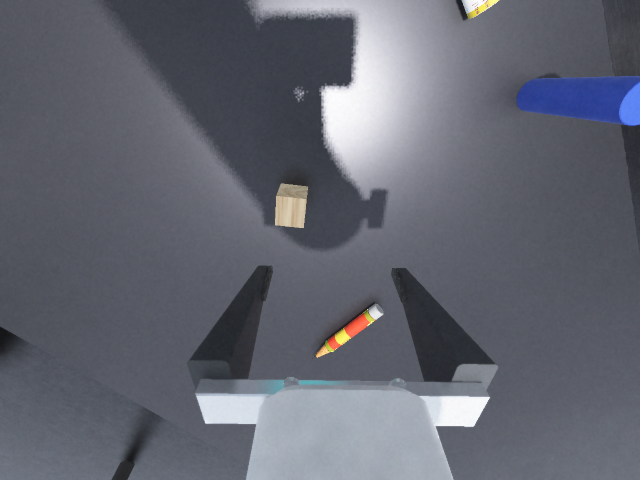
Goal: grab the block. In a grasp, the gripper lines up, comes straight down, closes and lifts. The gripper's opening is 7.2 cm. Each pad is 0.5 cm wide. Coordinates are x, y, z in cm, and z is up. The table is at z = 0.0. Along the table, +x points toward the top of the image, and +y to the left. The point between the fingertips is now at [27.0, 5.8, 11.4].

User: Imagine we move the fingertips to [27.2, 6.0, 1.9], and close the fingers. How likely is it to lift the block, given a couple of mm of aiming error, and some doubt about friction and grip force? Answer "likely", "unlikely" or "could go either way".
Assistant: unlikely
